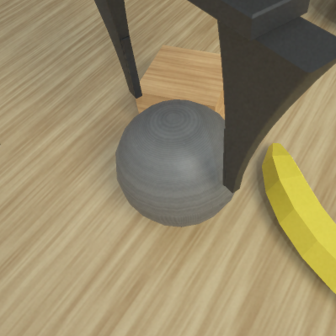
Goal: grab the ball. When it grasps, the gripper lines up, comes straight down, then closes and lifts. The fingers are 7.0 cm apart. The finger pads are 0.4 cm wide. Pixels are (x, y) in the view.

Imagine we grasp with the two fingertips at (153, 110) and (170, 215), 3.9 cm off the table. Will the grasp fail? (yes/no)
no
